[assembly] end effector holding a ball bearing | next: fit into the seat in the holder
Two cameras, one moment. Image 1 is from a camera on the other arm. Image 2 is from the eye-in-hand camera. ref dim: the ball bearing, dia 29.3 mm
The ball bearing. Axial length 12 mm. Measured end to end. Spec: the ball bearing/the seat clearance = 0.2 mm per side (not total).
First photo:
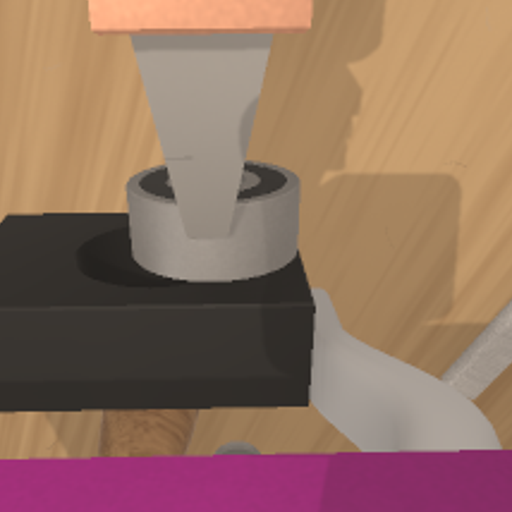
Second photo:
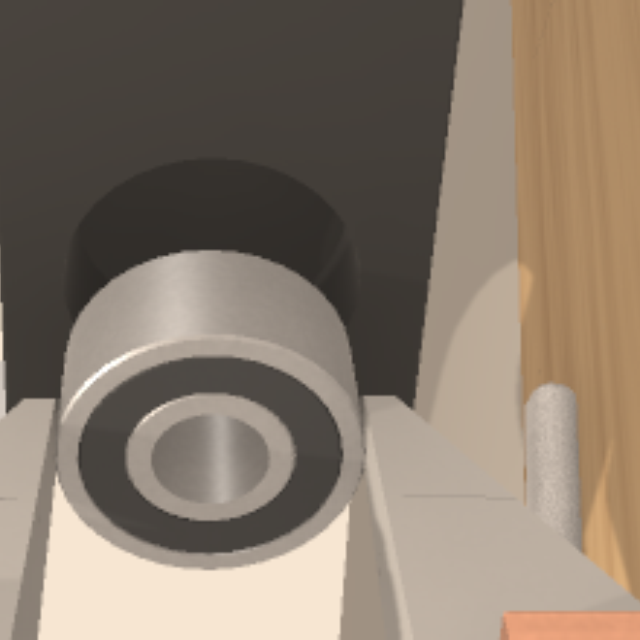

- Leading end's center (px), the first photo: (215, 247)
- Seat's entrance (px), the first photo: (158, 251)
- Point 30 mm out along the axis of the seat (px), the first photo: (145, 70)
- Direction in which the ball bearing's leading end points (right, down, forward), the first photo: [0.01, 0.88, 0.47]
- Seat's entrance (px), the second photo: (211, 283)
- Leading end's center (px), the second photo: (208, 366)
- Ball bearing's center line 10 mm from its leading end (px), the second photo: (210, 441)
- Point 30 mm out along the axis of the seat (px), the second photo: (214, 538)
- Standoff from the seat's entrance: 0.6 mm
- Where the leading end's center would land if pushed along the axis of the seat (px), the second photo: (208, 362)
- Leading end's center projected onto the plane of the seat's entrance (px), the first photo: (215, 250)
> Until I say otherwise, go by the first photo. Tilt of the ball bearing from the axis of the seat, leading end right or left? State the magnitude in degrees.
0°
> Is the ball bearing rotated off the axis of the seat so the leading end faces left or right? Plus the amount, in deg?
0°
